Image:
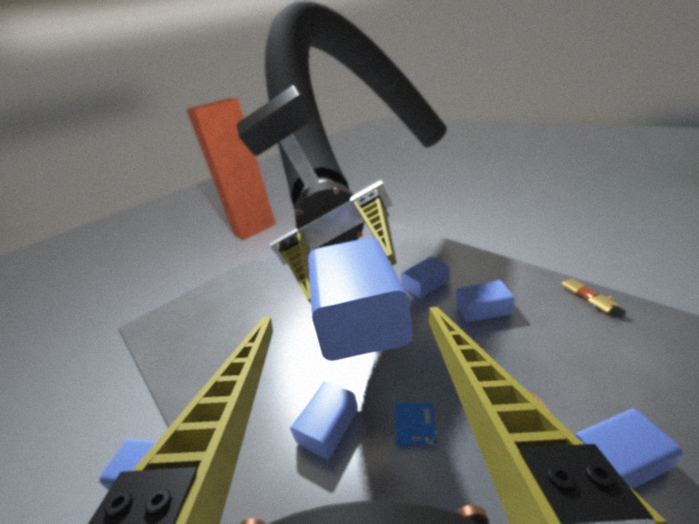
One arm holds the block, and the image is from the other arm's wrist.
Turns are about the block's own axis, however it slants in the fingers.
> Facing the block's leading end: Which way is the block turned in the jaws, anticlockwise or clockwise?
clockwise

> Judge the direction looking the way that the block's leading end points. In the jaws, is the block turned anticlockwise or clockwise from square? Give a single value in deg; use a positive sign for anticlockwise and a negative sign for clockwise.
18

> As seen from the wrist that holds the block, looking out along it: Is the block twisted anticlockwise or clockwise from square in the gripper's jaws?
anticlockwise

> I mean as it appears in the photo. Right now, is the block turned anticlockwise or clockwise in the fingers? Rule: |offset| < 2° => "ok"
clockwise
